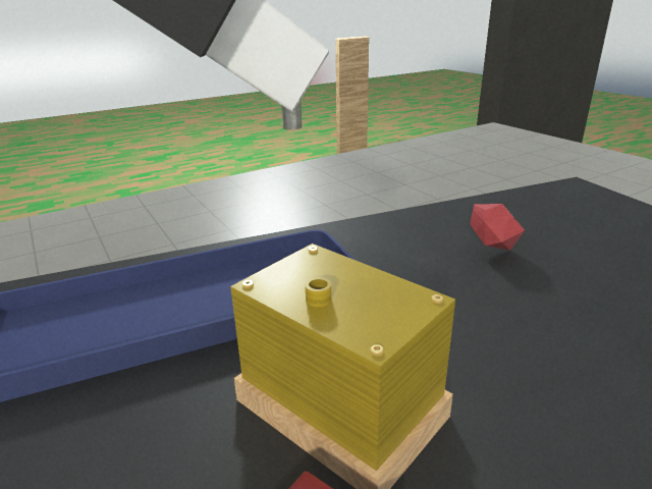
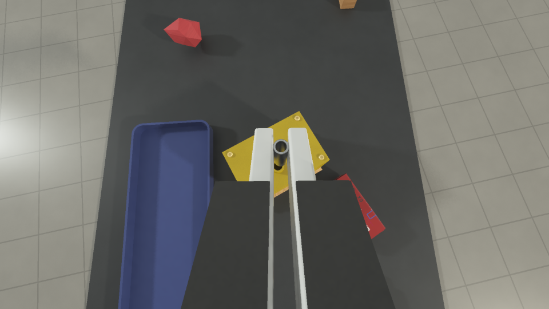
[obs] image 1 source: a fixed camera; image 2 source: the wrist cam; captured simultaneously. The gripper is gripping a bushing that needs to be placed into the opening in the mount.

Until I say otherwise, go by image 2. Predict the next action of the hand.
Shift the bushing 1.0 mm left and 7.8 mm up in the image. Then guide it straight in.
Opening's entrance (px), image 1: [318, 284]
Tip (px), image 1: [292, 127]
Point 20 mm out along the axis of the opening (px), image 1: [316, 241]
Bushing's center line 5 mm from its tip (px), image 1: [291, 112]
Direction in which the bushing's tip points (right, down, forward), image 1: [0.02, 0.90, 0.44]
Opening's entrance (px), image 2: [277, 165]
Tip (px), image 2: [280, 160]
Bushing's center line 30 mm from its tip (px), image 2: [281, 147]
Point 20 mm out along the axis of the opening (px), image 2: [278, 161]
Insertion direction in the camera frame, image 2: [0.01, 0.21, 0.98]
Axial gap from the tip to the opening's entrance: 65.9 mm
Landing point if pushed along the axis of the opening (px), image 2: [279, 174]
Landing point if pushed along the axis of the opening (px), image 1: [300, 289]
